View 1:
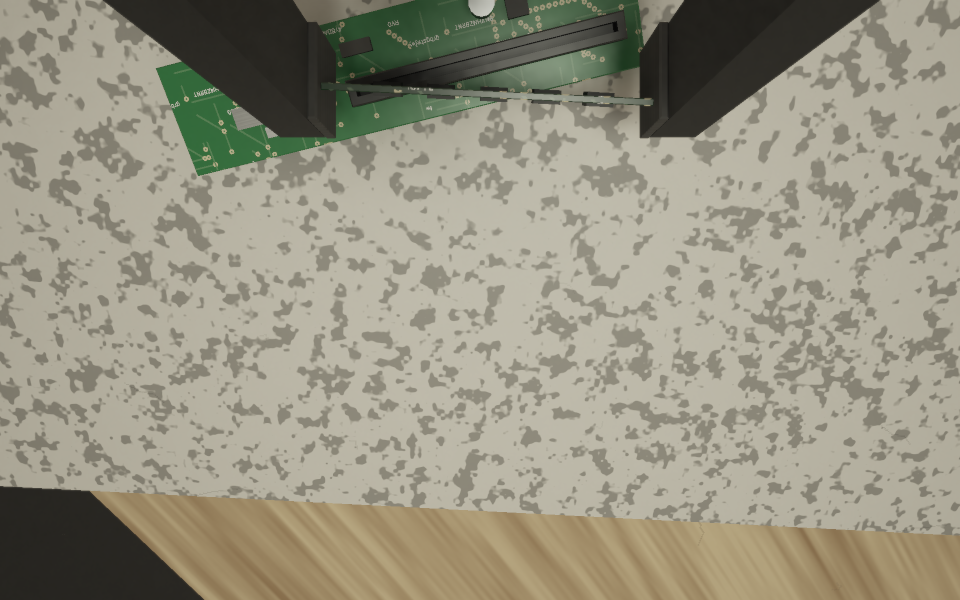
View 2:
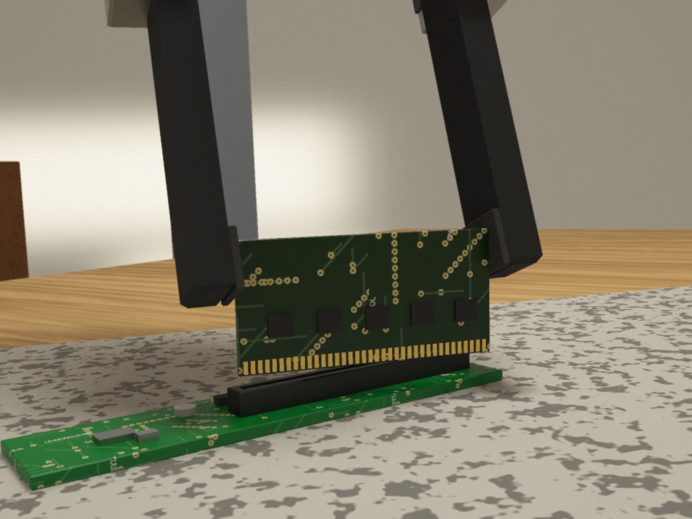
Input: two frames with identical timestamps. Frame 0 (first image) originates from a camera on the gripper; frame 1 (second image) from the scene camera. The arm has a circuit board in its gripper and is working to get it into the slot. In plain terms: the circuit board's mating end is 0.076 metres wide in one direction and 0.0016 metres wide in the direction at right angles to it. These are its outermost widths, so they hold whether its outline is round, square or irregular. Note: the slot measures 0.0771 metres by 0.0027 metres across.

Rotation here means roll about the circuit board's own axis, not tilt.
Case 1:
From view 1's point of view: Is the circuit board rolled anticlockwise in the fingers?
no
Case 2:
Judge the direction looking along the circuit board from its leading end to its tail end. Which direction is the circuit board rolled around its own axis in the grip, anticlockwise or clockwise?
anticlockwise
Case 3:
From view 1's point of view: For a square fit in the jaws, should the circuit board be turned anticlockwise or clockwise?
anticlockwise
